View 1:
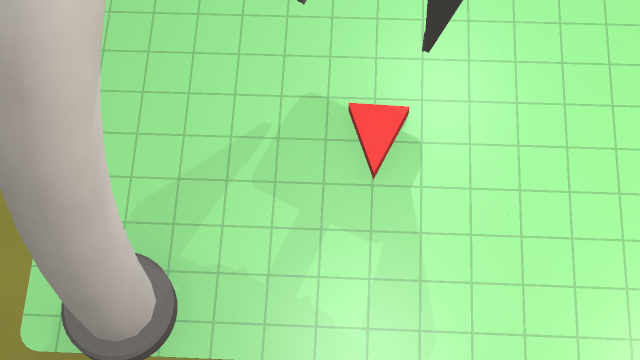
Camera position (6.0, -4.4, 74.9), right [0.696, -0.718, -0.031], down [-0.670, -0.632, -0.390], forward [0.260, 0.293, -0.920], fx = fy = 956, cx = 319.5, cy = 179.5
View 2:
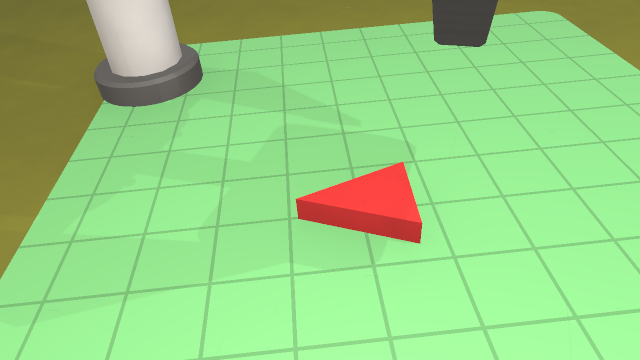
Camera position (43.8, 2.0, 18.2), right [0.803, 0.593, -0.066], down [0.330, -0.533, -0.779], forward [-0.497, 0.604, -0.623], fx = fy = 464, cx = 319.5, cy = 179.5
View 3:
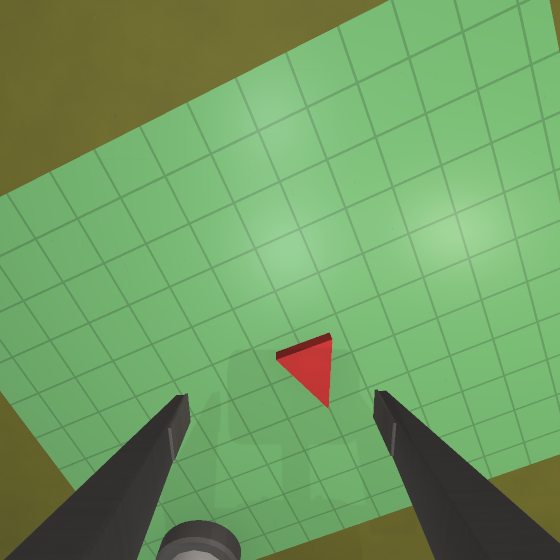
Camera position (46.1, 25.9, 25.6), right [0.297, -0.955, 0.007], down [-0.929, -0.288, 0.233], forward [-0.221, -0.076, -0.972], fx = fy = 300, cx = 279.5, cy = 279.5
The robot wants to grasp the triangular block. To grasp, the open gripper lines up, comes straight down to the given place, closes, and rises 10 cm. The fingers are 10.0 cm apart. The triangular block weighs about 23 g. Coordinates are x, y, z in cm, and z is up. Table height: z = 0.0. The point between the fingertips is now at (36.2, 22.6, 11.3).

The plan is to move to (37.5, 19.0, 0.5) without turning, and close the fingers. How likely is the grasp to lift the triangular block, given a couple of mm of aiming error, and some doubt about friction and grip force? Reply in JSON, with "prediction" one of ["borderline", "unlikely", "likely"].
{"prediction": "borderline"}

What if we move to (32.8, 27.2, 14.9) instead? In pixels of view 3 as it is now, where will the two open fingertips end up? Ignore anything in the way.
(47, 498) and (274, 493)

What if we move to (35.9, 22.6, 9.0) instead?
(198, 387) and (360, 384)

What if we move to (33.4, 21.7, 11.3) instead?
(193, 453) and (370, 449)

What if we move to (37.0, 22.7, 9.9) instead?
(197, 380) and (369, 376)
